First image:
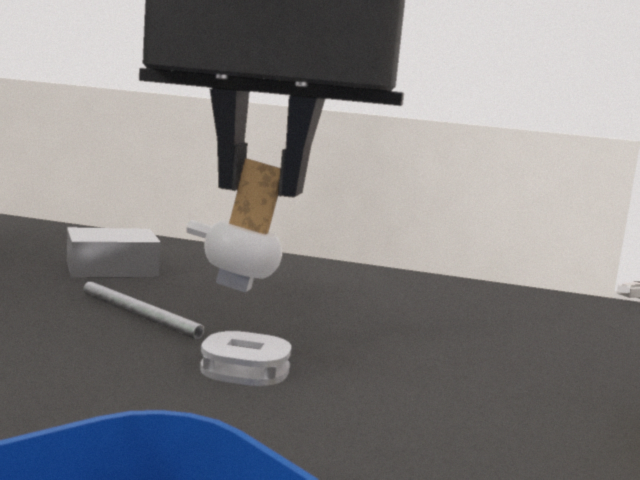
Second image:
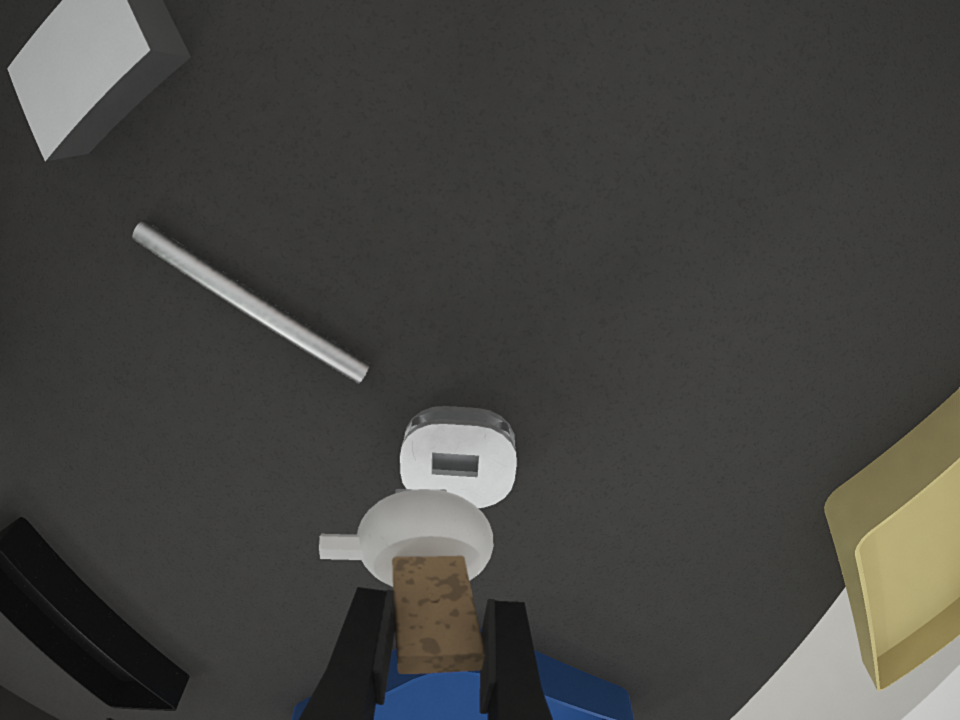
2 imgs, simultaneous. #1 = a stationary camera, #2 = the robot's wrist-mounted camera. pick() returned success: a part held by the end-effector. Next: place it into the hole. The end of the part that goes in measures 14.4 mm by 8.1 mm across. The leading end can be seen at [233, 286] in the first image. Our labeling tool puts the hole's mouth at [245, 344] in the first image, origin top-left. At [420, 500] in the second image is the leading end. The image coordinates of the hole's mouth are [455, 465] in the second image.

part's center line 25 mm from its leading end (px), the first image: [247, 233]
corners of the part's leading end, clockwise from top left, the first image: [216, 283], [221, 280], [249, 289], [245, 292]
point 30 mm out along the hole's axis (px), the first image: [250, 279]
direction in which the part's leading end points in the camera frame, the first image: [-0.27, 0.95, 0.15]
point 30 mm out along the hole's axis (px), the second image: [449, 528]
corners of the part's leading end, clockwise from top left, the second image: [396, 489], [445, 489], [443, 510], [396, 510]
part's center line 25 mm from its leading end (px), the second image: [427, 559]
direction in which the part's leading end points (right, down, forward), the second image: [-0.16, -0.36, 0.92]
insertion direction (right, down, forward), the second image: [0.01, -0.42, 0.91]
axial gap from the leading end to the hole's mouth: 24.3 mm
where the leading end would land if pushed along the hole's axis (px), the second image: [428, 451]
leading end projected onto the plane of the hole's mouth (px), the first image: [229, 338]
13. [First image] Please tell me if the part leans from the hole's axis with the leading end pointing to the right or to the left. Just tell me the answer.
left
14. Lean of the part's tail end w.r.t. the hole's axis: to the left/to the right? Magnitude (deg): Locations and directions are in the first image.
10° right
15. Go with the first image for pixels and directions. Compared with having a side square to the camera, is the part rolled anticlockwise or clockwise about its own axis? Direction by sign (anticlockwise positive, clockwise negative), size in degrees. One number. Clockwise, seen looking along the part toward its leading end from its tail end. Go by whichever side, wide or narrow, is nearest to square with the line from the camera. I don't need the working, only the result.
-14
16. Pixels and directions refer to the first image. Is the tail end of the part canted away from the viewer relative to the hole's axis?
yes
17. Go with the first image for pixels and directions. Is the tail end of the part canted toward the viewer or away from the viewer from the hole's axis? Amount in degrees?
2° away
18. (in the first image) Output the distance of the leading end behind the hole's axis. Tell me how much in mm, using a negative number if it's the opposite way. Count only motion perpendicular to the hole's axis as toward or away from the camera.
6.8
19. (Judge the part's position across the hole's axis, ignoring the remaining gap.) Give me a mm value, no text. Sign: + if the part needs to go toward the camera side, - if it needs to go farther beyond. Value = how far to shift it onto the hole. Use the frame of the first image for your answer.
6.8
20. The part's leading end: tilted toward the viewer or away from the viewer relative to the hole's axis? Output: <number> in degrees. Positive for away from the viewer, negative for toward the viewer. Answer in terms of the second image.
5
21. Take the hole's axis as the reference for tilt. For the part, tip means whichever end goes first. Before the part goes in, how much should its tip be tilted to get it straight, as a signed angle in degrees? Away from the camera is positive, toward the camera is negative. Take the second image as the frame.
-5°
